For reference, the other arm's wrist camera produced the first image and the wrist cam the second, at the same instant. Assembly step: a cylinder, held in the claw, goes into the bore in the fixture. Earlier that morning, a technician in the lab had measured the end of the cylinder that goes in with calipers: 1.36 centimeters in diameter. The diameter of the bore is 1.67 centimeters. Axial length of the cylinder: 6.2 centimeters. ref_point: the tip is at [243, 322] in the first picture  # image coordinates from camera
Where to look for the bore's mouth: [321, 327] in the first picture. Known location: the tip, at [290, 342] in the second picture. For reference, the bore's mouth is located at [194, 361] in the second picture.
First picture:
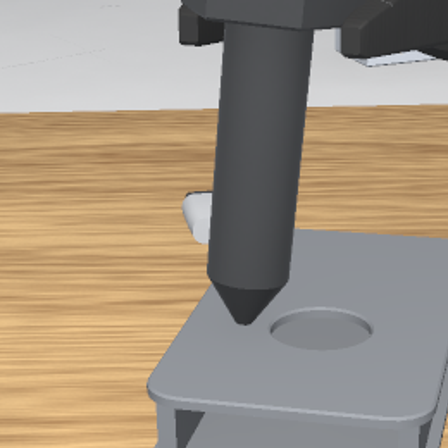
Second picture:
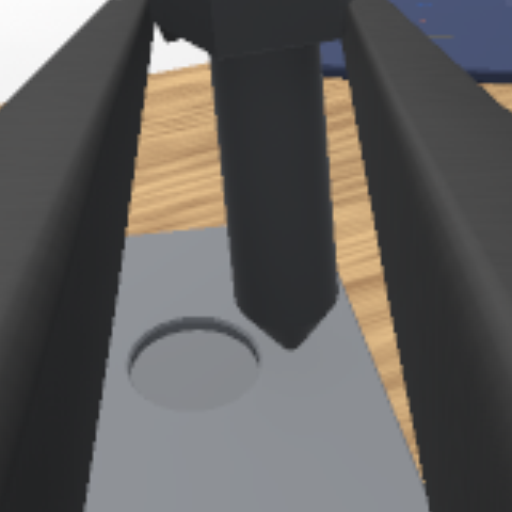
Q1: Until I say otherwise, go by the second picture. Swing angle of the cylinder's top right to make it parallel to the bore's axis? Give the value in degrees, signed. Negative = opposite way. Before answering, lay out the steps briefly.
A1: Tip at [290, 342]
30 mm back along its center line: [272, 142]
If it were straight, that would be at [288, 130]
The difference has a component of 16.3 px left
At about 7.97 px/mm, that's 16.3 / 7.97 = 2.0 mm
Its top leans asin(2.0 / 30) = 4° that way, so its tip points right
Answer: +4
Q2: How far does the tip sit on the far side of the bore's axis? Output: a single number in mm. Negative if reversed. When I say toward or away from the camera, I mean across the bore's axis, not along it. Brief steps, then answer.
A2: The second picture: tip at [290, 342], bore at [194, 361]
The first picture: tip at [243, 322], bore at [321, 327]
Let g be the gap along the axis, d the offset away from the second picture's camera, and s the offset to the right in the second picture
s ≈ 12.6 mm
In the second picture it looks 1.6 mm out along the axis: 0.79 g + 0.62 d - 0.03 s = 1.6
In the first picture it looks 0.8 mm out along the axis: 0.91 g - 0.39 d + 0.13 s = 0.8
Solving: g = 0.3 mm, d = 2.8 mm
Answer: +2.8
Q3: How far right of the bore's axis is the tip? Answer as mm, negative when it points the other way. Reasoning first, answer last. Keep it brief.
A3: Tip at [290, 342], bore at [194, 361]
Gap along the axis ≈ 0.3 mm
Pushed straight in, it lands at [290, 344]
Its miss has a component of 96.9 px right
Scale that way ≈ 7.68 px/mm
Offset = 96.9 / 7.68 = 12.6 mm
Answer: +12.6
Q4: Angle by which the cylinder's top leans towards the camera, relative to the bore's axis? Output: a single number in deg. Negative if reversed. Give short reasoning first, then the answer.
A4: If it were straight, the cylinder would be seen about 53° from end-on
It's seen about 47° from end-on
Its top leans 53 - 47 = 6° closer to the camera, so its tip points farther from the camera
Answer: +6
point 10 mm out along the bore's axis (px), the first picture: [321, 271]
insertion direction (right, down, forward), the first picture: [0.02, 0.87, 0.49]
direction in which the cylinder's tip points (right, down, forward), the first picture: [-0.08, 0.89, 0.44]
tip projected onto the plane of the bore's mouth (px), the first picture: [243, 323]
